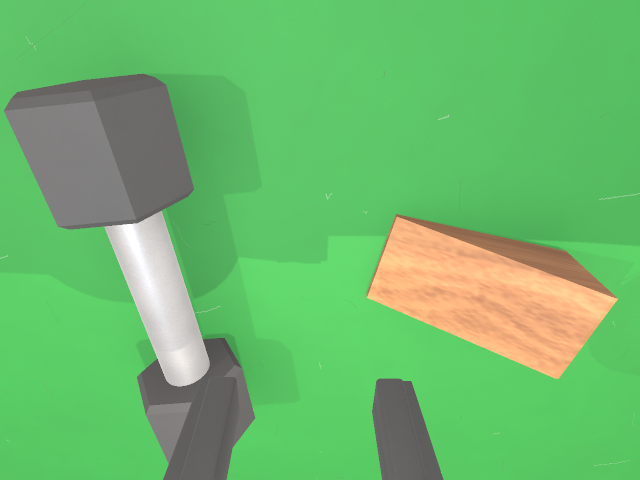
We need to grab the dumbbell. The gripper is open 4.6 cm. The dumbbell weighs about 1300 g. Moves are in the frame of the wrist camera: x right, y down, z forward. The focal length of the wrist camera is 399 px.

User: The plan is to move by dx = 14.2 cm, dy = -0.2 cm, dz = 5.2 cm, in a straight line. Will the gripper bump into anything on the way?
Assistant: No

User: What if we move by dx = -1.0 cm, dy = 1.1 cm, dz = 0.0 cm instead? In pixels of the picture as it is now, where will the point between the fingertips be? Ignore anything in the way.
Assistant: (277, 428)

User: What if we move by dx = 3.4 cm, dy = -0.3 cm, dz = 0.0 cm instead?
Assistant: (407, 385)
